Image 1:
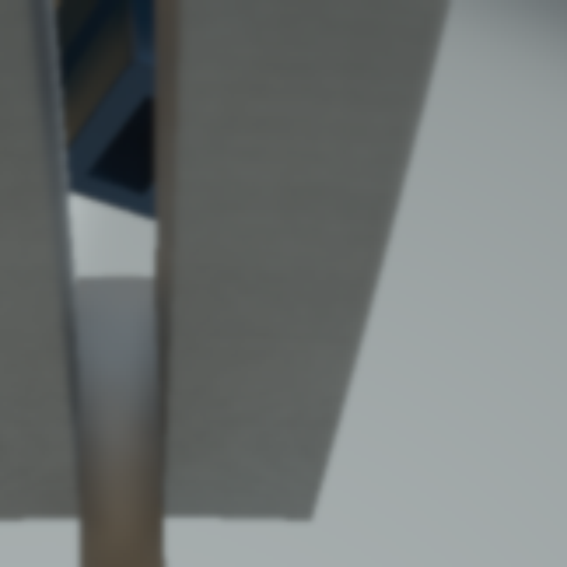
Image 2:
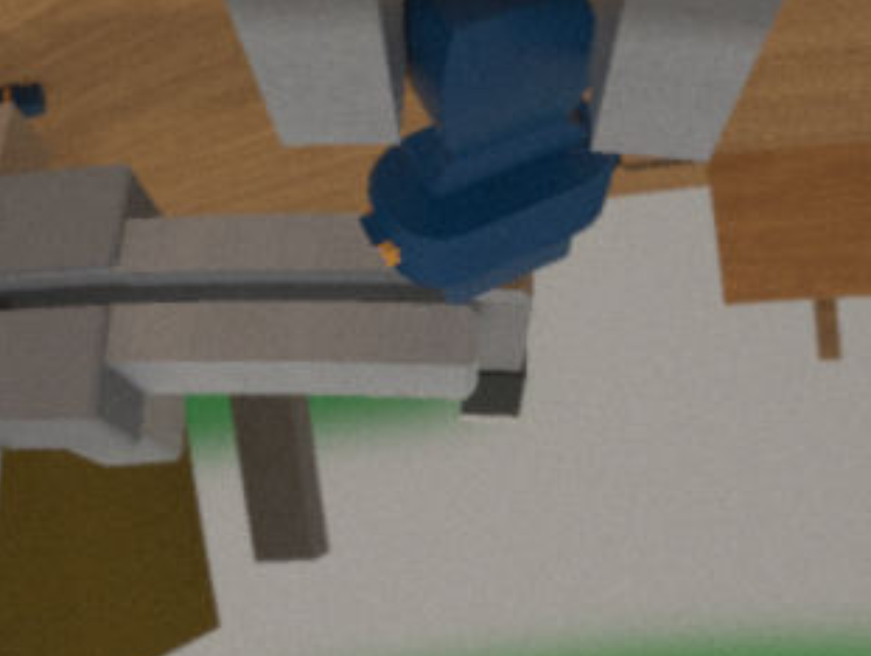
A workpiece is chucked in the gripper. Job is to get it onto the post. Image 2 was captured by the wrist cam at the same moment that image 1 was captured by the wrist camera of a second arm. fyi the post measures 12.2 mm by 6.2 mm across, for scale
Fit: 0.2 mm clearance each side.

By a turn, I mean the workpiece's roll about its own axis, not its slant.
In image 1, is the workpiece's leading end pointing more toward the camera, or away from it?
Toward

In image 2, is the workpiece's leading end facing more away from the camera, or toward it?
Away

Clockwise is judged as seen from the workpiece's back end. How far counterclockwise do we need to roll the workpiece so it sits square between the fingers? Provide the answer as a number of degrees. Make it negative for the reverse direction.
-29
